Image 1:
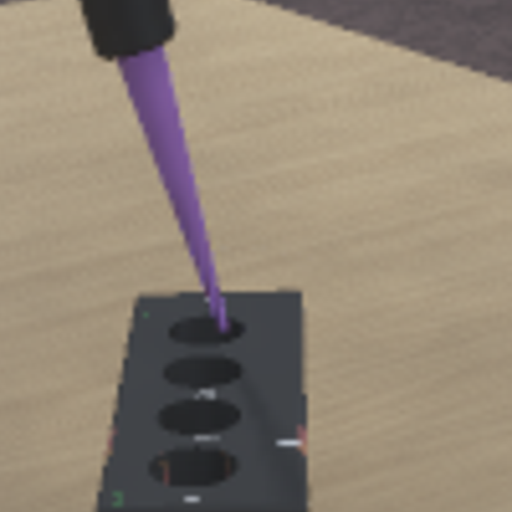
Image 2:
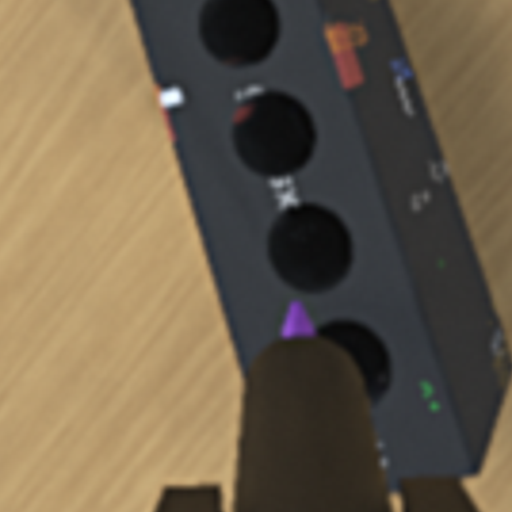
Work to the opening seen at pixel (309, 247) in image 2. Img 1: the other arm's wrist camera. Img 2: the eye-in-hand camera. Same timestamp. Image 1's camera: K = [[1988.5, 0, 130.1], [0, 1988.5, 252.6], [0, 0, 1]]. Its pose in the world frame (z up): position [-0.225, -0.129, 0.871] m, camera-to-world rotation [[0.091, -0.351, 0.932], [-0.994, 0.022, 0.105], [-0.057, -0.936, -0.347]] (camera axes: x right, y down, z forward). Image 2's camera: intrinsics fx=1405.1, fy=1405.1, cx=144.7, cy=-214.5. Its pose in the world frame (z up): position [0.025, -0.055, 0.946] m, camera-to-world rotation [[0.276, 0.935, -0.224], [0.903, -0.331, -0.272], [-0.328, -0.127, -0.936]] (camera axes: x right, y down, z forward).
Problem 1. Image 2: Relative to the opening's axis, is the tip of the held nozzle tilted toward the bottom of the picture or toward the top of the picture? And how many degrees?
1.6 degrees down
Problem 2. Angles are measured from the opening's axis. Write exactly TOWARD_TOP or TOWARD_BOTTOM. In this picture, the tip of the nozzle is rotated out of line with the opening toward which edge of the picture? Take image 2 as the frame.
TOWARD_BOTTOM
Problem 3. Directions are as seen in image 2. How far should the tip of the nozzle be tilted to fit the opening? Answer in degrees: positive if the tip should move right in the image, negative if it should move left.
+13.9°
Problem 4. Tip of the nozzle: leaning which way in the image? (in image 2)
Left
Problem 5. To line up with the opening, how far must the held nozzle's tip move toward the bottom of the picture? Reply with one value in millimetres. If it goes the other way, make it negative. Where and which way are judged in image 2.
-7.1
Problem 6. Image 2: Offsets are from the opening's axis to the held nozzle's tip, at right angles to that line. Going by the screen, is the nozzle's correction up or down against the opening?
The correction is up on the screen.
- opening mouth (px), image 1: (202, 371)
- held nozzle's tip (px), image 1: (223, 329)
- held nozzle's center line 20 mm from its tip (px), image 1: (186, 207)
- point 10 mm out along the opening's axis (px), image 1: (199, 309)
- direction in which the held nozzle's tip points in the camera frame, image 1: [0.29, 0.92, 0.27]
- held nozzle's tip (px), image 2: (296, 307)
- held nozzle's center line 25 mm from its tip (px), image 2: (300, 350)
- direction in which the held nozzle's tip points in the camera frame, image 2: [0.09, 0.16, 0.98]
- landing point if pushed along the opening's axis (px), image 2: (303, 300)
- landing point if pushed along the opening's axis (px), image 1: (224, 353)
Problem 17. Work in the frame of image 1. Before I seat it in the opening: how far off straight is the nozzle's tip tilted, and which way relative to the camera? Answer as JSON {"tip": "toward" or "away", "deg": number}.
{"tip": "toward", "deg": 3.5}
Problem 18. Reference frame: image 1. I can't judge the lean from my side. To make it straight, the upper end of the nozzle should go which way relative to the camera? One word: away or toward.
toward
